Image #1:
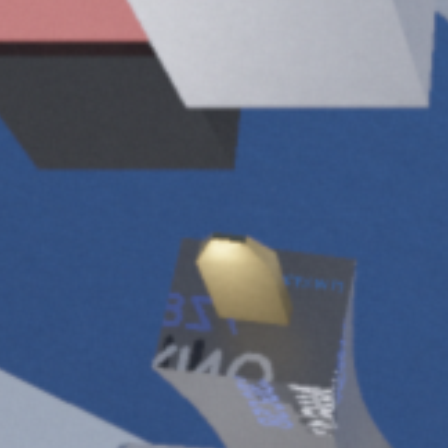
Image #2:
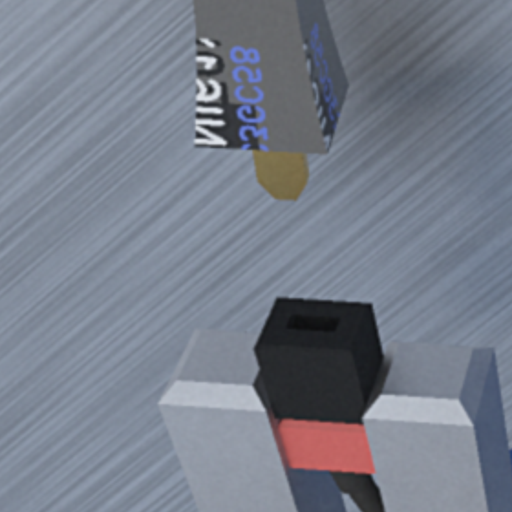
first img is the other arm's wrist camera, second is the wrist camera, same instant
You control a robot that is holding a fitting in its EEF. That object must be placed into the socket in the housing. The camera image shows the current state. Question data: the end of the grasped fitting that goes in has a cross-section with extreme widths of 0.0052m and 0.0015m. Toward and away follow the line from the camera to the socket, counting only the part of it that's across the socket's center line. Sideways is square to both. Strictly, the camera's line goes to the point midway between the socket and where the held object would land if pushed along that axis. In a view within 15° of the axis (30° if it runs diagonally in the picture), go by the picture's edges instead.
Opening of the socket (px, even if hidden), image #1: (145, 115)
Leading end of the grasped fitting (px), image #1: (229, 238)
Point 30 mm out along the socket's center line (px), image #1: (268, 322)
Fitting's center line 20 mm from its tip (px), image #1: (271, 356)
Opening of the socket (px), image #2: (313, 323)
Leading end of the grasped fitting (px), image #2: (286, 198)
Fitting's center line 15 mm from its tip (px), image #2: (271, 92)
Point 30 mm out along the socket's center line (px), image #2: (261, 125)
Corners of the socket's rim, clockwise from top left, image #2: (291, 314), (340, 317), (335, 332), (285, 328)
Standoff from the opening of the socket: 19 mm
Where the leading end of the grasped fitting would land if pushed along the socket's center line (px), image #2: (316, 315)
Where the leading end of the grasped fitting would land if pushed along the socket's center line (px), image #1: (147, 98)

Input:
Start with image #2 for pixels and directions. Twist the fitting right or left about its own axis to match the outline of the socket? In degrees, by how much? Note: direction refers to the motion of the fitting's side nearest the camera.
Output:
5° left

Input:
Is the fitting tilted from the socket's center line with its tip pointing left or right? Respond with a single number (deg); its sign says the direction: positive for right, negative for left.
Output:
-4

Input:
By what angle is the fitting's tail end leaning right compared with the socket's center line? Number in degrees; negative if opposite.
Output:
4

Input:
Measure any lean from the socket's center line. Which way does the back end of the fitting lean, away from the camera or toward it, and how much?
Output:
Toward the camera, 3 degrees.

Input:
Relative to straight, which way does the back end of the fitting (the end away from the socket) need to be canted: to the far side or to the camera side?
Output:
Far side

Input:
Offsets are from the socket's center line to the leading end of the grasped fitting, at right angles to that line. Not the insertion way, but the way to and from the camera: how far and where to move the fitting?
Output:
1 mm closer to the camera

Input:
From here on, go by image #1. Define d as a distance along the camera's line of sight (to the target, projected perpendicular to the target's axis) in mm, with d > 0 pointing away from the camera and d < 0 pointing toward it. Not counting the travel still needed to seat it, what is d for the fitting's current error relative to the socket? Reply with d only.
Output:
1
